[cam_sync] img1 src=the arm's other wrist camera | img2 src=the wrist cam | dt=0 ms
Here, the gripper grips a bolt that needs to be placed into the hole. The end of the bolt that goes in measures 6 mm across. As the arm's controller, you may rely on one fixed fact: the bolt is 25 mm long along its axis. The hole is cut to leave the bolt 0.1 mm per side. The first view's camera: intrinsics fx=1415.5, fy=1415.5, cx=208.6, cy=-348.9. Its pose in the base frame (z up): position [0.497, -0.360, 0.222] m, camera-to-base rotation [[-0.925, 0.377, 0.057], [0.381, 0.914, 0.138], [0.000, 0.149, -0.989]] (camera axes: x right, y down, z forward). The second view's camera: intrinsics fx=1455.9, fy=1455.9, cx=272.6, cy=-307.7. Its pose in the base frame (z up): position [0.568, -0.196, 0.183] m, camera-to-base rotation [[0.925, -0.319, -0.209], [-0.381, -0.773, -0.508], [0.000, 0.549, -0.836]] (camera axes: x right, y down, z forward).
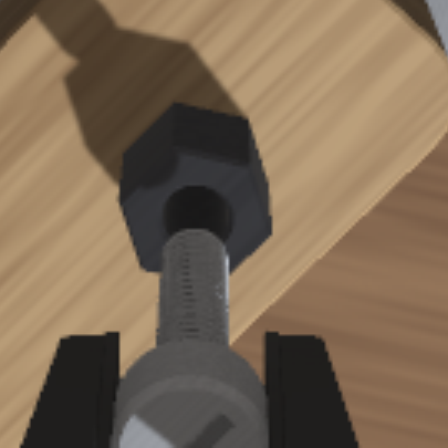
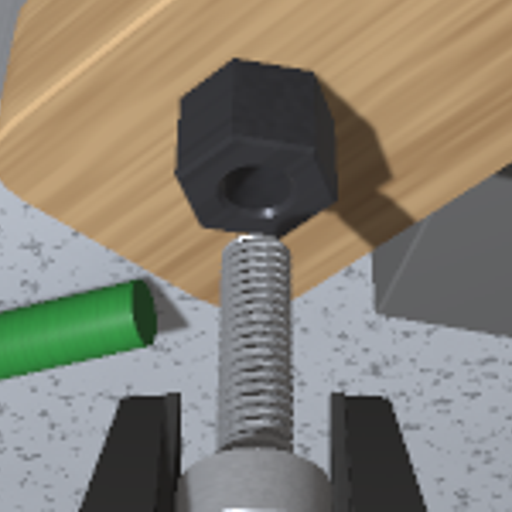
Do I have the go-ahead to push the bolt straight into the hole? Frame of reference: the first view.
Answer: Yes. It's lined up and straight, so push it straight in.
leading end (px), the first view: (194, 257)
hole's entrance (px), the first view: (195, 219)
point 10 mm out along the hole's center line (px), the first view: (194, 282)
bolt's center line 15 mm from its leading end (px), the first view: (192, 367)
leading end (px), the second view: (256, 254)
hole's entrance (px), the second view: (256, 191)
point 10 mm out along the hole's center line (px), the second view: (255, 293)
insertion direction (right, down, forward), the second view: [0.00, -0.55, 0.84]
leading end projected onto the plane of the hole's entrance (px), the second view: (256, 191)
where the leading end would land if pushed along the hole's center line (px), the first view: (195, 219)
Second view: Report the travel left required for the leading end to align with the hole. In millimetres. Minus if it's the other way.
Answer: 0.0
